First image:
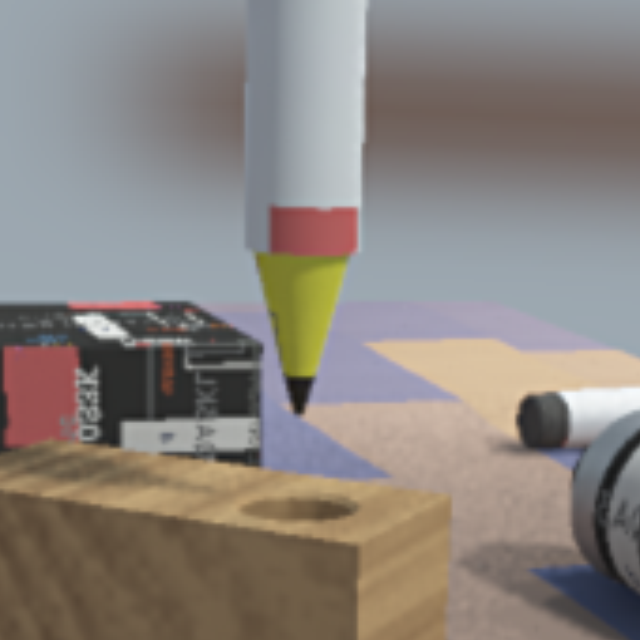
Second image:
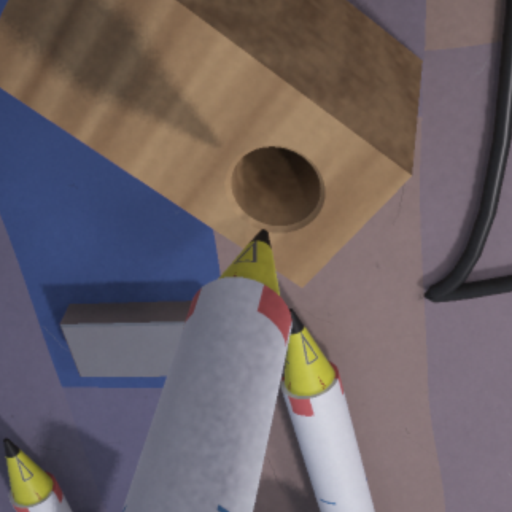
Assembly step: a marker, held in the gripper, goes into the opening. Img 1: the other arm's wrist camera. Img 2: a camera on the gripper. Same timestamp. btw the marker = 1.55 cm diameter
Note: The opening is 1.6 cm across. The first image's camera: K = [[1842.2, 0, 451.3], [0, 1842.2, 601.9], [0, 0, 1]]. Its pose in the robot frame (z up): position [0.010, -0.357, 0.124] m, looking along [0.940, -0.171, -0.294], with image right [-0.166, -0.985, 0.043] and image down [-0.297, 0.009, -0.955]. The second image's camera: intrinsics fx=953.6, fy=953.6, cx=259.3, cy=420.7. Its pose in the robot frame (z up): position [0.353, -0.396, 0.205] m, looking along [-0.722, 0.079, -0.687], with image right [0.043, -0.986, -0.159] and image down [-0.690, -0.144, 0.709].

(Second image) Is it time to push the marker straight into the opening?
Yes. It's lined up and straight, so slide it straight in.
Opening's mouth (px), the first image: [296, 505]
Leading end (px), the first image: [298, 414]
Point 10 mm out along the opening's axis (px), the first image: [297, 435]
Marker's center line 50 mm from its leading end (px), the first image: [306, 35]
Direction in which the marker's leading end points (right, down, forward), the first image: [-0.04, 0.96, 0.29]
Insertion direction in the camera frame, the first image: [-0.04, 0.95, 0.29]
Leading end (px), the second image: [263, 233]
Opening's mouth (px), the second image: [274, 190]
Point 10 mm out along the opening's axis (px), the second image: [266, 222]
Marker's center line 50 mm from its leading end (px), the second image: [204, 452]
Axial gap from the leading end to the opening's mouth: 13.0 mm
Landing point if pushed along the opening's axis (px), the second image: [275, 190]
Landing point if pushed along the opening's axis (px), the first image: [297, 505]
